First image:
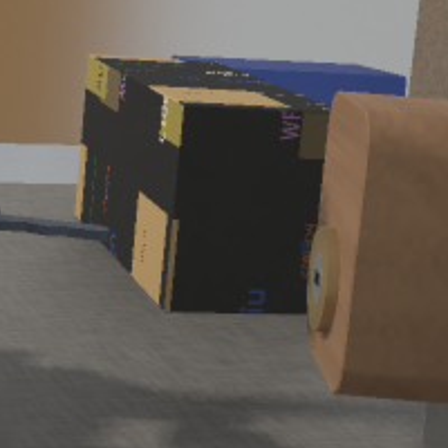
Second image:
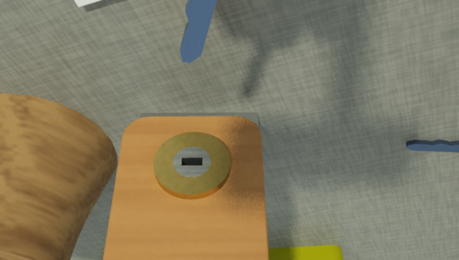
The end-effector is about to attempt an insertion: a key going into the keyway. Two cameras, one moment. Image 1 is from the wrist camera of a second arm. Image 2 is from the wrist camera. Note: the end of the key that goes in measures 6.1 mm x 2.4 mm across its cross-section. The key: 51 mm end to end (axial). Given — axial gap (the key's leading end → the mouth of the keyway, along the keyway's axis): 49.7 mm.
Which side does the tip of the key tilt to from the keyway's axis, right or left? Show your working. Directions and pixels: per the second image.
Tip at [186, 59]
10 mm back along its center line: [194, 26]
If it were straight, that would be at [183, 26]
The difference has a component of 11.2 px right
At about 4.41 px/mm, that's 11.2 / 4.41 = 2.5 mm
Its rear end leans asin(2.5 / 10) = 14° that way, so its tip points left
Answer: left
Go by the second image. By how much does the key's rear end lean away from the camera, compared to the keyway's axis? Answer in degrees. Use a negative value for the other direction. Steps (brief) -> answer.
Tip at [186, 59]
10 mm back along its center line: [194, 26]
If it were straight, that would be at [183, 26]
The difference has a component of 0.1 px farther from the camera
At about 2.85 px/mm, that's 0.1 / 2.85 = 0.0 mm
Its rear end leans asin(0.0 / 10) = 0° that way
Answer: 0
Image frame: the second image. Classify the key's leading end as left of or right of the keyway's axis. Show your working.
Tip at [186, 59], keyway at [192, 161]
Gap along the axis ≈ 49.7 mm
Pushed straight in, it lands at [196, 176]
Its miss has a component of 2.7 px right
Scale that way ≈ 3.17 px/mm
Offset = 2.7 / 3.17 = 0.9 mm
Answer: right
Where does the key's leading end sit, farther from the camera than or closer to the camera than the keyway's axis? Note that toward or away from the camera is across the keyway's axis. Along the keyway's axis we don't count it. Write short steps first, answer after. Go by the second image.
The second image: tip at [186, 59], keyway at [192, 161]
The first image: tip at [108, 234], keyway at [317, 278]
Let g be the gap along the axis, d the offset away from the second image's camera, and s the offset to the right in the second image
s ≈ 0.9 mm
In the second image it looks 24.7 mm out along the axis: 0.59 g + 0.8 d = 24.7
In the first image it looks 48.8 mm out along the axis: 0.98 g + 0.03 d + 0.18 s = 48.8
Solving: g = 49.8 mm, d = -5.9 mm
Answer: closer
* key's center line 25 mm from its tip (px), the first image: [7, 223]
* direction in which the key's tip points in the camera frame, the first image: [0.97, 0.09, -0.25]
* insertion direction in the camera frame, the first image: [1.00, 0.08, 0.01]
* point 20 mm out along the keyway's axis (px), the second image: [188, 120]
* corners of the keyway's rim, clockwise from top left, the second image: [181, 157], [202, 157], [202, 165], [181, 165]
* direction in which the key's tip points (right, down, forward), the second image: [-0.25, 0.64, 0.73]
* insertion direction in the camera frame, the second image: [0.00, 0.64, 0.77]
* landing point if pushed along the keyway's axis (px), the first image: [318, 252]
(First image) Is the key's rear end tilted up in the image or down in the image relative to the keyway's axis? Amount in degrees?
up, 2°
